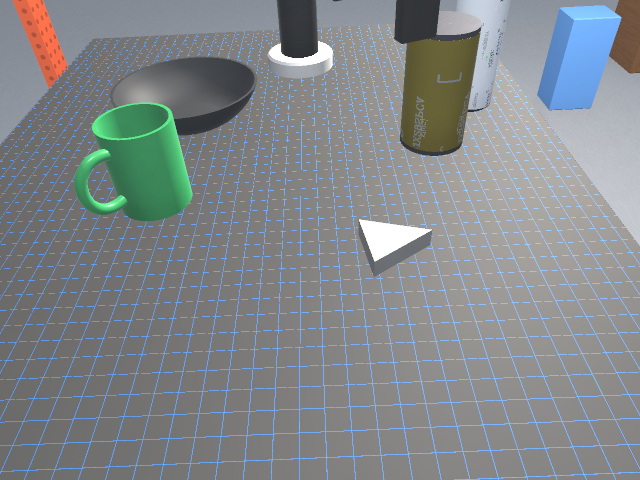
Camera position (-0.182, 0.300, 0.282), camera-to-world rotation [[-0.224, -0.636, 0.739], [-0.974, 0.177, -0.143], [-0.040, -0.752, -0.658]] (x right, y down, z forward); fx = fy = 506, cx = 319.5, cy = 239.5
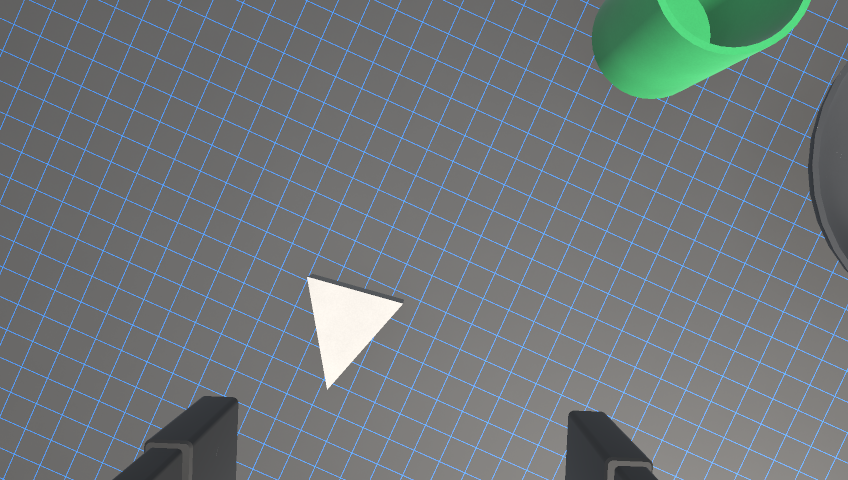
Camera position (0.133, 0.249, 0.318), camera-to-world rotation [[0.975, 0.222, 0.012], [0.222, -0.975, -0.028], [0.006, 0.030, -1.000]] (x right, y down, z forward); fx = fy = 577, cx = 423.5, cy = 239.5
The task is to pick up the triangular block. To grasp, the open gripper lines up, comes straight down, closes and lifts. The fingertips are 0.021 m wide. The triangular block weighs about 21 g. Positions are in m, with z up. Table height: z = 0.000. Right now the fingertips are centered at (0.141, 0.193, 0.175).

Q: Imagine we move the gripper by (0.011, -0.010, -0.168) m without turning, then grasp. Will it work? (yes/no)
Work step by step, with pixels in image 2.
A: Open fingertips: (352, 346) and (503, 352)
Their height above the table: 0.007 m
Way in: a finger hits the triangular block at (349, 330).
Answer: no
